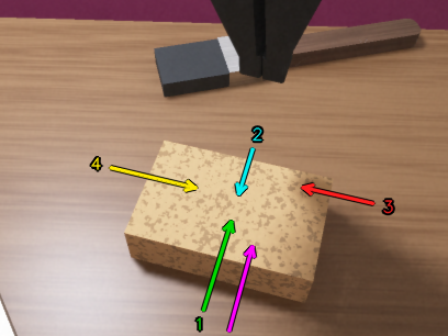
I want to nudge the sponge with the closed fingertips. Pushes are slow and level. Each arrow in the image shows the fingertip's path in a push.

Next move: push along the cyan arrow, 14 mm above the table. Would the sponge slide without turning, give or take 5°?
Yes.

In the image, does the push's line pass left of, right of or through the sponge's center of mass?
Through it

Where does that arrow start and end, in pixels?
From (252, 149) to (238, 193)
